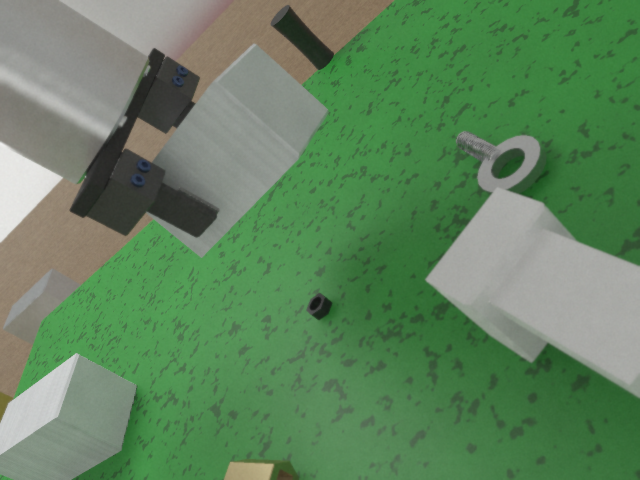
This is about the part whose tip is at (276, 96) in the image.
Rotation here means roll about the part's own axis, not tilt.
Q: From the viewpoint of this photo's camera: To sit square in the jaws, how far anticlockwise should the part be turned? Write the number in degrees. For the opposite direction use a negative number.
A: 16
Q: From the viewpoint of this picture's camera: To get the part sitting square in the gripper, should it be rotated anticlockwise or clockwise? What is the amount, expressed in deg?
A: anticlockwise, 16°
